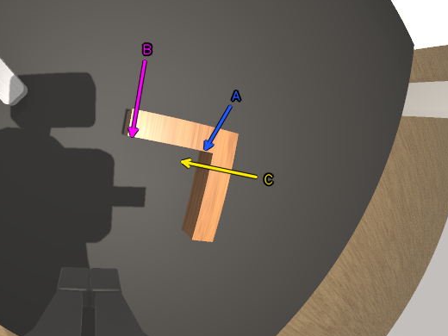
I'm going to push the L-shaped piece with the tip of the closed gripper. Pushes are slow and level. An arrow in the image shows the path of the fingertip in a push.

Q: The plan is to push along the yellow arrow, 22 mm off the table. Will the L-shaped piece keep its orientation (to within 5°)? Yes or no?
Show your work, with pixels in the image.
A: The push goes from [256, 177] to [182, 161].
In the image, it goes mostly left.
The center of mass is at [193, 162].
The push's line passes through the center of mass.
Pushing left, through the center of mass, slides it with almost no turn.
Answer: Yes
